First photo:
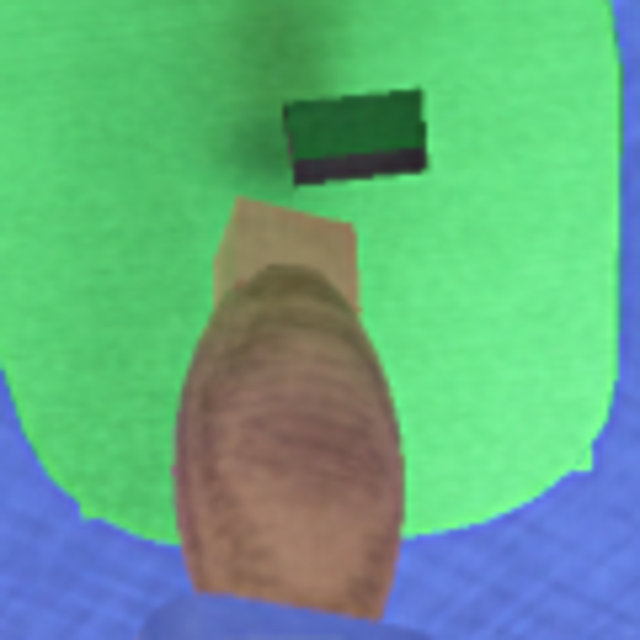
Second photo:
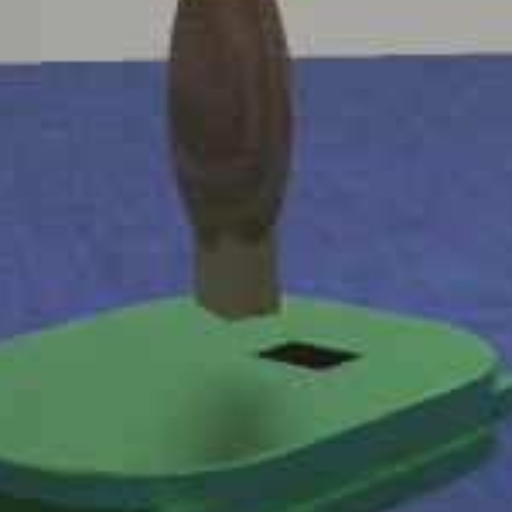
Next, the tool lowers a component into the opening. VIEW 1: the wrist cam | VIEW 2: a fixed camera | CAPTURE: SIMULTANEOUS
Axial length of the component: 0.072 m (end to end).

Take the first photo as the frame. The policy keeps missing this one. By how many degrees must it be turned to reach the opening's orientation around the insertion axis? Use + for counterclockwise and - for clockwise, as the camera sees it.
24.9°
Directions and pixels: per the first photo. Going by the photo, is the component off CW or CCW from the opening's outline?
It's off 24.9° CW.
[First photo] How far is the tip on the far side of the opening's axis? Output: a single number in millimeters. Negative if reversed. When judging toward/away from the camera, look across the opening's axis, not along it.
5.5
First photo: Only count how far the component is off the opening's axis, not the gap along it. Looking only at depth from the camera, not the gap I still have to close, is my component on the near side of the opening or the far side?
It's on the far side.
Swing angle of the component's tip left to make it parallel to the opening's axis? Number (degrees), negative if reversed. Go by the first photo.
-0.1
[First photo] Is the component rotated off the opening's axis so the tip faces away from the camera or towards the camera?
towards
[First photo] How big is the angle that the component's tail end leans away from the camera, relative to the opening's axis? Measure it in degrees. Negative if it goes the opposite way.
1.7
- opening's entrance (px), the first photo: x=357, y=138
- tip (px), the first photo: x=283, y=240
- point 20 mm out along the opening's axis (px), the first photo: x=369, y=294
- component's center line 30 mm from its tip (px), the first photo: x=290, y=519
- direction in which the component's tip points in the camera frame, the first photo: [-0.05, -0.72, 0.70]
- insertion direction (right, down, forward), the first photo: [-0.04, -0.70, 0.72]
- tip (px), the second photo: x=237, y=308
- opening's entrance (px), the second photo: x=307, y=355
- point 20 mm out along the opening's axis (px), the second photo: x=306, y=192
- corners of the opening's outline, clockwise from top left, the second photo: x=249, y=355, x=293, y=341, x=364, y=355, x=321, y=370
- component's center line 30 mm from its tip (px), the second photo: x=229, y=60
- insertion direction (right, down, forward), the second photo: [-0.01, 0.98, 0.19]
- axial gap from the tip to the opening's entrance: 5.8 mm
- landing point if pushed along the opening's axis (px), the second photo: x=237, y=355
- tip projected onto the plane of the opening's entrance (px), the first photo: x=282, y=198
